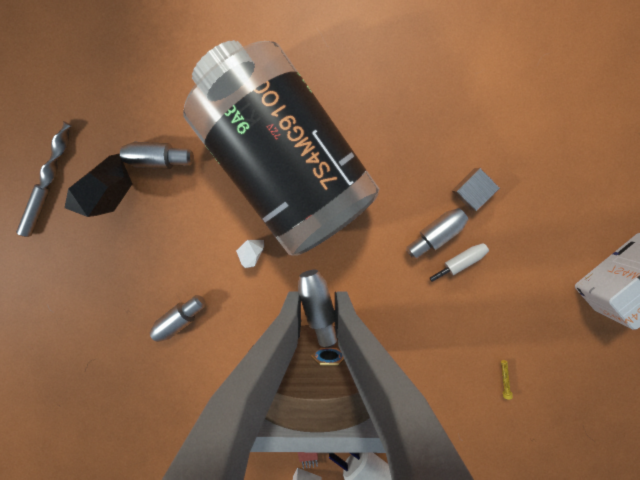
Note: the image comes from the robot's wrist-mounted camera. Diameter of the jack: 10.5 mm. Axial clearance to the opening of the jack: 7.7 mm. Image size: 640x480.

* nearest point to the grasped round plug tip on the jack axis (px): [328, 342]
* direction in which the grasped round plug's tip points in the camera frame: [0.26, 0.94, 0.22]
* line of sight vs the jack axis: 61 degrees

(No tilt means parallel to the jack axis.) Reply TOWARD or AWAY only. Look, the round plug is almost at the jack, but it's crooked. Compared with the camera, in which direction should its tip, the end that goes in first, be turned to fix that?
TOWARD
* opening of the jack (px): [328, 355]
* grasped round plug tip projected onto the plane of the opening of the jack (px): [328, 356]

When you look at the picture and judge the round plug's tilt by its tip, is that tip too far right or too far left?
The tip is too far right.

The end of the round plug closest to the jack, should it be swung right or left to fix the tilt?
It should be swung left.

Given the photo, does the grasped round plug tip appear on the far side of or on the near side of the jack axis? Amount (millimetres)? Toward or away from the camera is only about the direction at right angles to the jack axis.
near side, 1.6 mm
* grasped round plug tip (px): [328, 343]
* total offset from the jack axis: 1.6 mm
